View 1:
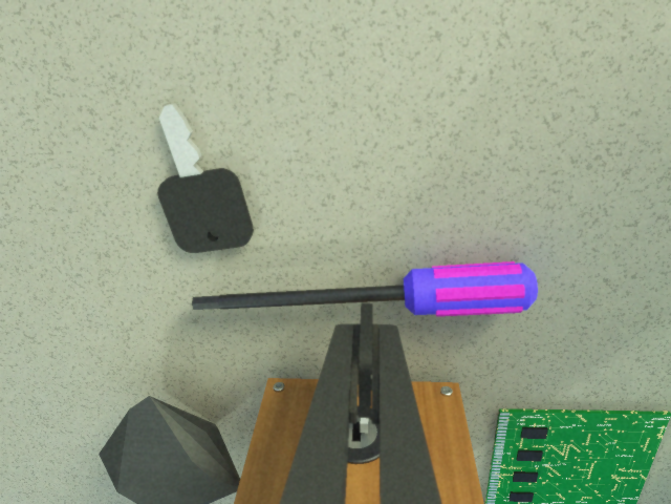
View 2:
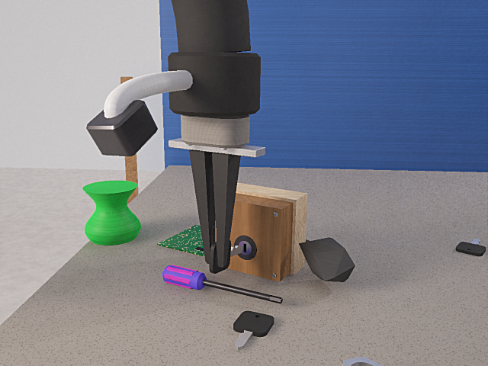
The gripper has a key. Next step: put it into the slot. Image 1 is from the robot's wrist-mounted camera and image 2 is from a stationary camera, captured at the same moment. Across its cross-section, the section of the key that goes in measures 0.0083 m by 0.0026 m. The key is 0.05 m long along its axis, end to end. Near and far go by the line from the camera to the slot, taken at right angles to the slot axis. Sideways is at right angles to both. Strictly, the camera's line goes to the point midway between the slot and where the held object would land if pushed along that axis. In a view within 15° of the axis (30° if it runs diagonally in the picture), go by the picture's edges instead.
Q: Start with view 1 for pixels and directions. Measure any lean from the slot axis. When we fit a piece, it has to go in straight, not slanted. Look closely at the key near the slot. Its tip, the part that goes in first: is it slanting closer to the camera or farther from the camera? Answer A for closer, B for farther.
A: B
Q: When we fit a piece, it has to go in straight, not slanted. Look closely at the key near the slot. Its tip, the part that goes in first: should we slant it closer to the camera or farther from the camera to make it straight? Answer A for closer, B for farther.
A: A
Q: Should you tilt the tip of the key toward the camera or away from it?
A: toward
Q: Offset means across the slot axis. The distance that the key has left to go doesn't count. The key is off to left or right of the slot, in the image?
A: Right
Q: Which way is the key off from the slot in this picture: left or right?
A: right
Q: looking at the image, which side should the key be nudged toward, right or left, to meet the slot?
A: left
